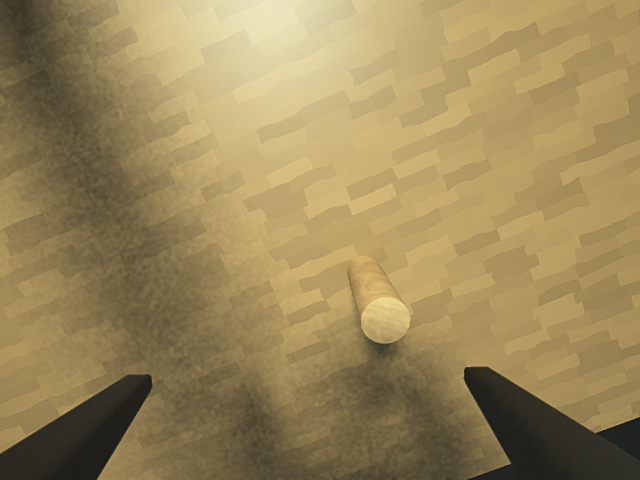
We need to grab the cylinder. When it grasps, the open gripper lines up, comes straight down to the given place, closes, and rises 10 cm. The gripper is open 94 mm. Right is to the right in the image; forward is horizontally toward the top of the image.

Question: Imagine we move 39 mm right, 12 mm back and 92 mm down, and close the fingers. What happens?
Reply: It's held firmly, and lifts cleanly.
